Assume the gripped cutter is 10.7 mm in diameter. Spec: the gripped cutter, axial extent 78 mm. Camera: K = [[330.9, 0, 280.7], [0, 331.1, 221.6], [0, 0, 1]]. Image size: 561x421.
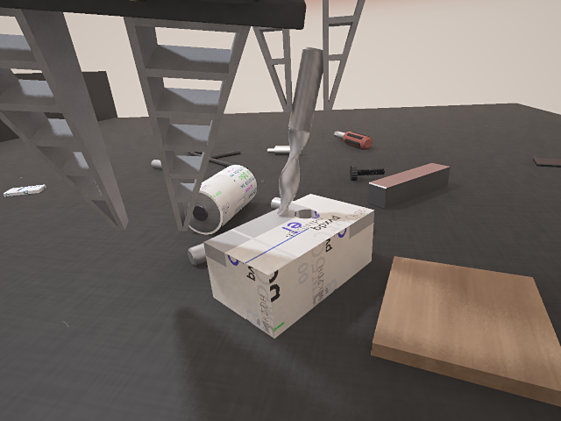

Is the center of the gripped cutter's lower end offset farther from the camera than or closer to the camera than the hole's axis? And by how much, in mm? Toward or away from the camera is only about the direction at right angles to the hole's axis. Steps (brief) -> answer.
Leading end at [283, 211], hole at [305, 213]
Gap along the axis ≈ 0.9 mm
Pushed straight in, it lands at [283, 213]
Its miss has a component of 1.7 px farther from the camera
Scale that way ≈ 0.75 px/mm
Offset = 1.7 / 0.75 = 2.3 mm
Answer: Farther, 2.3 mm

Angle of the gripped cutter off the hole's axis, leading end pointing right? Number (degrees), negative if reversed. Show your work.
Leading end at [283, 211]
50 mm back along its center line: [302, 115]
If it were straight, that would be at [276, 113]
The difference has a component of 25.1 px right
At about 2.14 px/mm, that's 25.1 / 2.14 = 11.7 mm
Its top leans asin(11.7 / 50) = 14° that way, so its leading end points left
Answer: -14

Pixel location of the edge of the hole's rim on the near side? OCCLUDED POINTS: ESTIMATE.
[306, 218]

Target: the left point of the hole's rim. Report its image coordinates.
[294, 214]

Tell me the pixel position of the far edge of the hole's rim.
[305, 209]

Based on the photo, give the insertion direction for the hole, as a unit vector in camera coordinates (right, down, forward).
[0.06, 0.91, 0.42]

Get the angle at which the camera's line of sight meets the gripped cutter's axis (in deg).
66°

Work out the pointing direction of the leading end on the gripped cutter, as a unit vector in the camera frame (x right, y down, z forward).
[-0.17, 0.89, 0.43]

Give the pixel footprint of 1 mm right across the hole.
1.9

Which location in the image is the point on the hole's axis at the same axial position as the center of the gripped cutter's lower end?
[305, 212]
